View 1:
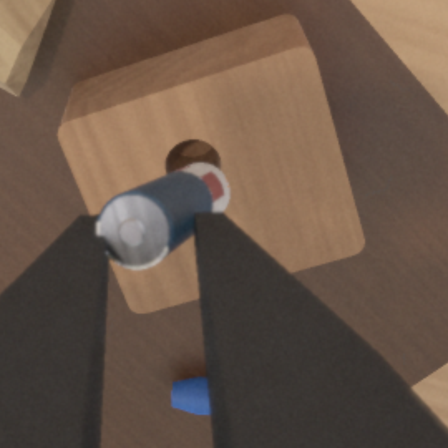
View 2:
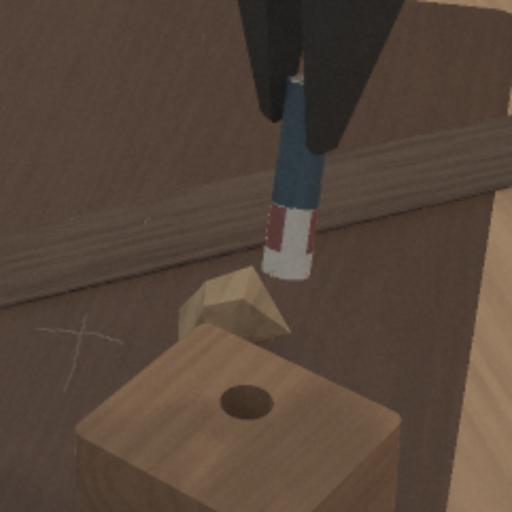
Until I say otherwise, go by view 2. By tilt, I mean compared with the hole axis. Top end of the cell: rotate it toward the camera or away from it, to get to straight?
Toward

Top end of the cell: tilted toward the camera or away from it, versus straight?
Away

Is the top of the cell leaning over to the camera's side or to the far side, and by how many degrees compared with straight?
To the far side, 21 degrees.

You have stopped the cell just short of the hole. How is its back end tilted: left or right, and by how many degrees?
Right, 6°

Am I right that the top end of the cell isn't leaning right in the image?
No

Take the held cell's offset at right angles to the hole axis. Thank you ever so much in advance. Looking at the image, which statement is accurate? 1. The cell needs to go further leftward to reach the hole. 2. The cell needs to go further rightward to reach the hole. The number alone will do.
1

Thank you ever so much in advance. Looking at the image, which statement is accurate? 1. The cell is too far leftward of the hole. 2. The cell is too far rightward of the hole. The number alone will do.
2

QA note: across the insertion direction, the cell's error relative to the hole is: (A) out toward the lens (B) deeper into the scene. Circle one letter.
B
